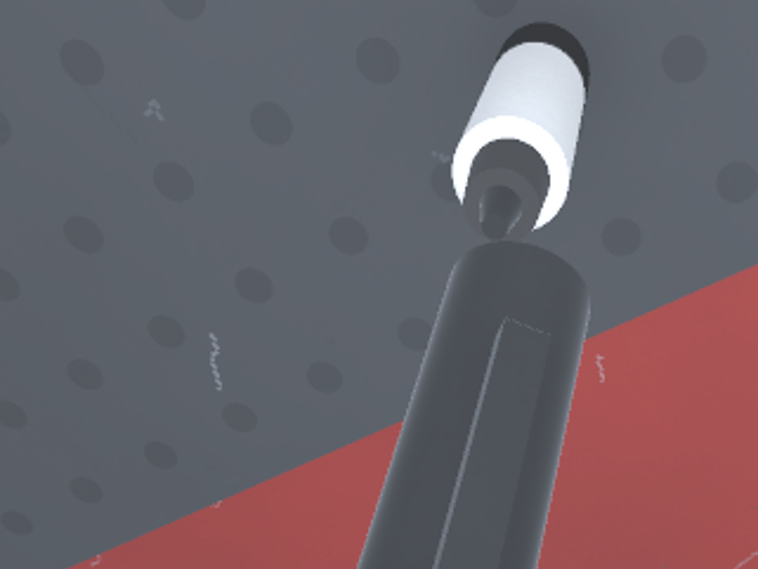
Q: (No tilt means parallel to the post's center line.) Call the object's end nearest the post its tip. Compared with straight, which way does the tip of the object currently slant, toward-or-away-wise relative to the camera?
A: Toward the camera
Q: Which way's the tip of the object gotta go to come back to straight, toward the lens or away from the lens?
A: Away
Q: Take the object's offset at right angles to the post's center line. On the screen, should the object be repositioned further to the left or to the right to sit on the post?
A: It should be repositioned further to the left.
